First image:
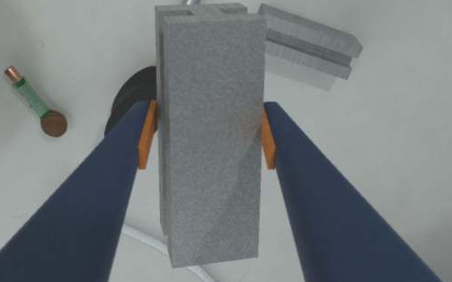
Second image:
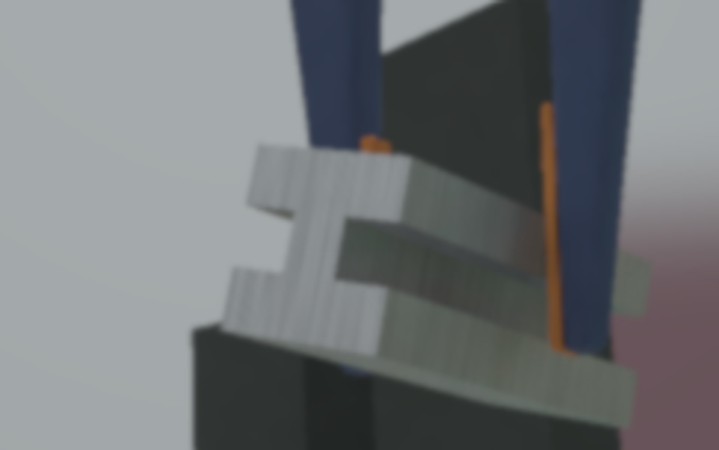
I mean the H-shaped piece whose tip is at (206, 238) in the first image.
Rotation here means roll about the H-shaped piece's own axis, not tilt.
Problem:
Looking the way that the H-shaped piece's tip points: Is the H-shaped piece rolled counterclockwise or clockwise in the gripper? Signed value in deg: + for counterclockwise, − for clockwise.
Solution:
12

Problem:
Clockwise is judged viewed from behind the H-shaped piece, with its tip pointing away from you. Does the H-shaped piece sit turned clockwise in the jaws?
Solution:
No

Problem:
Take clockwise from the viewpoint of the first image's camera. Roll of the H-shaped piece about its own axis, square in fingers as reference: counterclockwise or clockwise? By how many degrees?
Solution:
Counterclockwise, 12 degrees
